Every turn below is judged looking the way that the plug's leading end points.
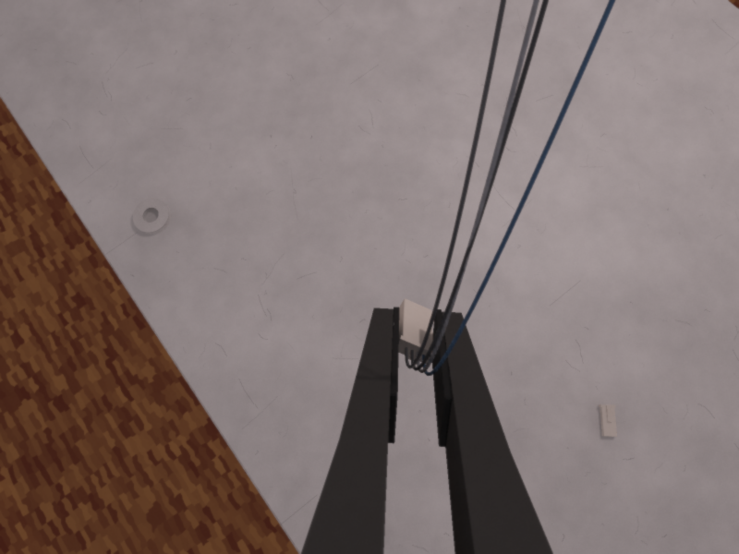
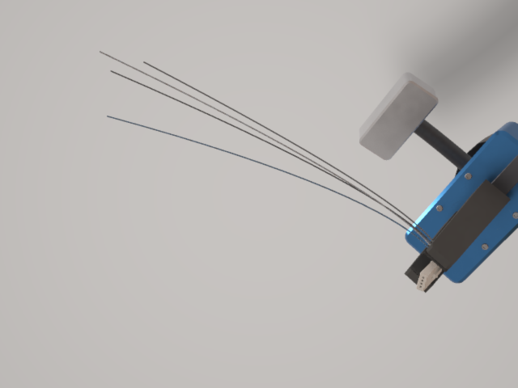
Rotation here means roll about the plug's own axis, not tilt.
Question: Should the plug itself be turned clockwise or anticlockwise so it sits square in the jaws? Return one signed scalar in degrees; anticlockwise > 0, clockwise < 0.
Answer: 23.0
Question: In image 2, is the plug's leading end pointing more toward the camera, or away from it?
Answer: Toward
